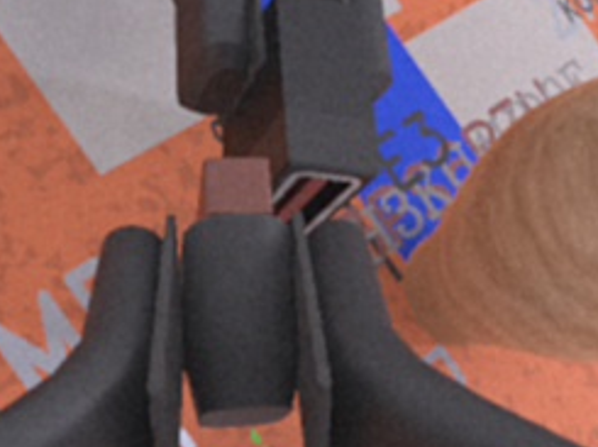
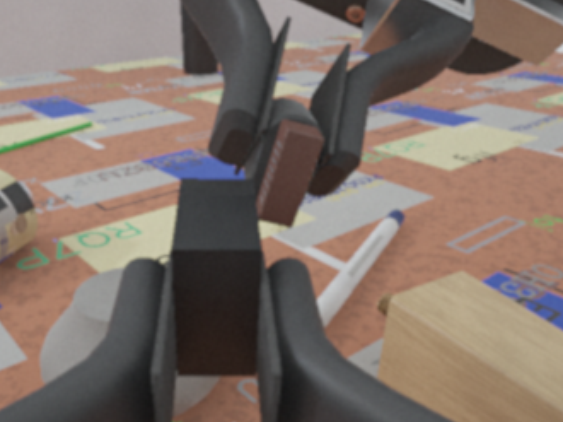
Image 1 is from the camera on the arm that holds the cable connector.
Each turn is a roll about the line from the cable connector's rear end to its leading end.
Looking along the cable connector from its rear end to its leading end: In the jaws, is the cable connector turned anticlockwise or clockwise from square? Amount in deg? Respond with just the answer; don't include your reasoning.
6° clockwise
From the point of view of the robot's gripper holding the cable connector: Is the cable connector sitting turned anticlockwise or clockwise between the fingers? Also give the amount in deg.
6° clockwise
